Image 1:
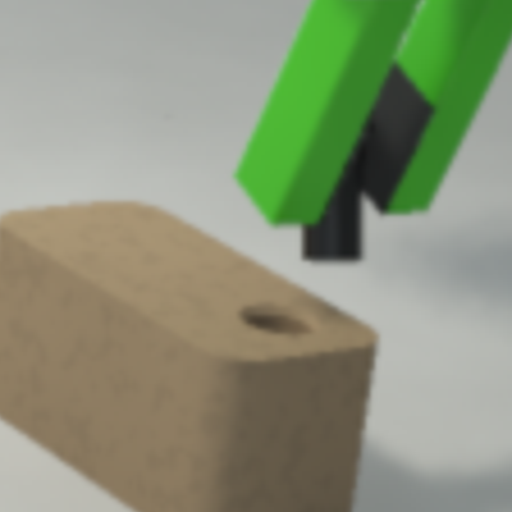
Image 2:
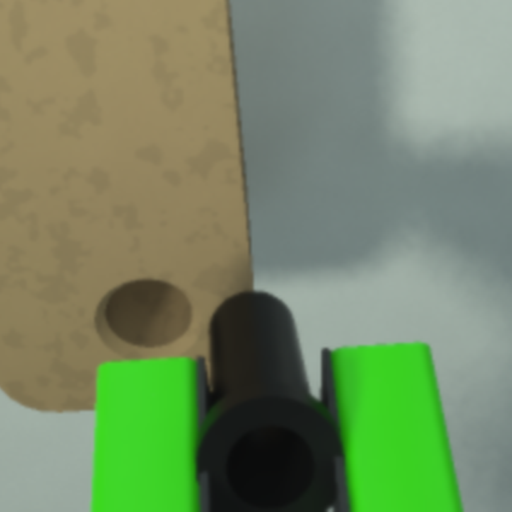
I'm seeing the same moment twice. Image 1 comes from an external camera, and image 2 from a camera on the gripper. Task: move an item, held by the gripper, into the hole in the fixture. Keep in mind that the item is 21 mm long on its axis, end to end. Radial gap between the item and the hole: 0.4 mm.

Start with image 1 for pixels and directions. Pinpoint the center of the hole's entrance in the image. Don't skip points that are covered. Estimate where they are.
(279, 319)
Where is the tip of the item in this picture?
(332, 259)
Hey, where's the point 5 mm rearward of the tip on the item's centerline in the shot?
(332, 226)
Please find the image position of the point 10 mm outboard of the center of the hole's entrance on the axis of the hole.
(288, 256)
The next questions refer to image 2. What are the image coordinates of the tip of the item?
(252, 332)
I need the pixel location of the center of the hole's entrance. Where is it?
(148, 321)
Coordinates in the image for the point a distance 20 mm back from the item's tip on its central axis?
(269, 457)
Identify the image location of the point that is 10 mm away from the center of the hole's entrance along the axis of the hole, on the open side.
(143, 393)
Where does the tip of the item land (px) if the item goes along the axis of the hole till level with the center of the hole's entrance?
(249, 286)
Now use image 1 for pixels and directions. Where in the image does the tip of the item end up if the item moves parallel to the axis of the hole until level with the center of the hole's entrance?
(326, 302)
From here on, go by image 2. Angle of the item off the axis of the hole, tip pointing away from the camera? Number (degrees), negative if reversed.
+16
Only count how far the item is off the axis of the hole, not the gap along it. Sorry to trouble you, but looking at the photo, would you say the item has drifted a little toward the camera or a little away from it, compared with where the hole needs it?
toward
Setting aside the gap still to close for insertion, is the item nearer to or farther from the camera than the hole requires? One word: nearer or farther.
nearer
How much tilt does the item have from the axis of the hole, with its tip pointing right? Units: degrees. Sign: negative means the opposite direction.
-1
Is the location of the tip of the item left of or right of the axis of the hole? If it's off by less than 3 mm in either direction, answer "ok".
Right
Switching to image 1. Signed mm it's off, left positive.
-7 mm
